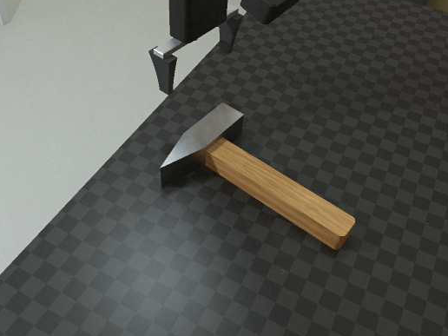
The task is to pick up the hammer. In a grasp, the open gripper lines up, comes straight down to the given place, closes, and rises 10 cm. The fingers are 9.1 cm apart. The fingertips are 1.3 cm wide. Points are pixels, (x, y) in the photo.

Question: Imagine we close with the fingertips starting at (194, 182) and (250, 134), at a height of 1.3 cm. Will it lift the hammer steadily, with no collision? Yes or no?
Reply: Yes
